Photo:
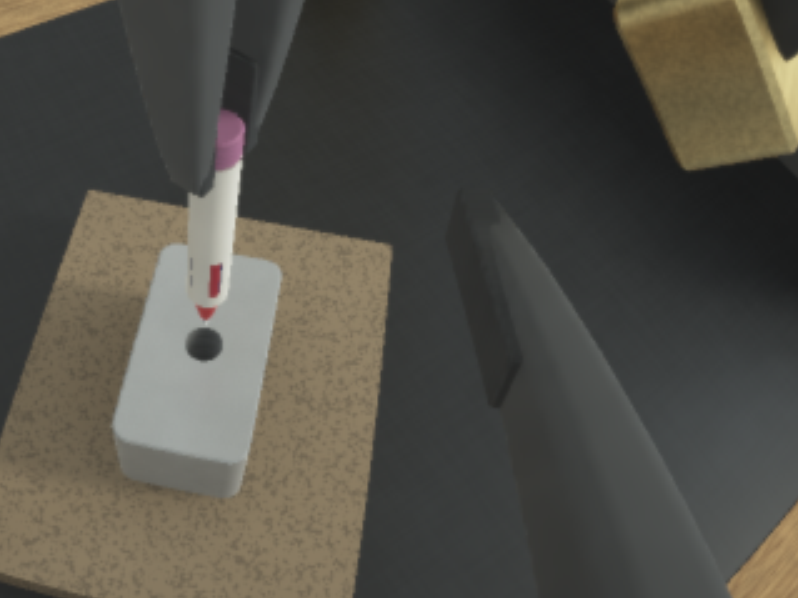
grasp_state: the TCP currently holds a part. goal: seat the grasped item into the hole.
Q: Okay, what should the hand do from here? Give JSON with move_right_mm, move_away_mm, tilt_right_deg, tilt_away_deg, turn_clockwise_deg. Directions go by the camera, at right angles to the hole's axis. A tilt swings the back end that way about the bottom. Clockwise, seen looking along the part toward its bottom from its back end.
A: {"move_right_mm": 0.0, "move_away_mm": 0.0, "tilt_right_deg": 0, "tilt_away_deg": 0, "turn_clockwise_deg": 0}
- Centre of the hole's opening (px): (204, 344)
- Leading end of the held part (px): (205, 322)
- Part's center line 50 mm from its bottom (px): (209, 253)
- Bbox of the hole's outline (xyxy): [184, 327, 223, 361]
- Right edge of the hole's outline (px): (223, 345)
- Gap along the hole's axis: 19.2 mm
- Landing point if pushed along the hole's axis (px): (203, 344)
